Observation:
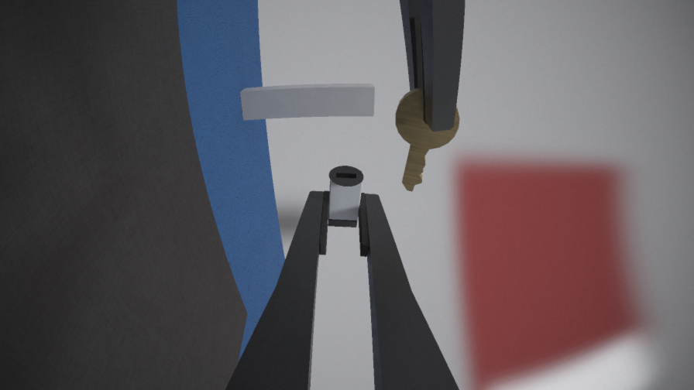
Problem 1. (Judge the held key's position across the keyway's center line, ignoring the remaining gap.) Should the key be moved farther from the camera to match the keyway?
Yes

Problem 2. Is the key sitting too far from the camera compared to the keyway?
No

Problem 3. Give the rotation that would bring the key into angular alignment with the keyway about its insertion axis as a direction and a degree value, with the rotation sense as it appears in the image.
anticlockwise 14.1 deg

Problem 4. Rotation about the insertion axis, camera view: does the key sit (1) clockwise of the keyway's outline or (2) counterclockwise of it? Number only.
1

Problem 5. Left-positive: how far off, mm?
-23.4 mm

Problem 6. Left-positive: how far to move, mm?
23.4 mm

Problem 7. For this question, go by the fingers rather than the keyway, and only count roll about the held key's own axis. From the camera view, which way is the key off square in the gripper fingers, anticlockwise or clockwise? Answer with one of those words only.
clockwise
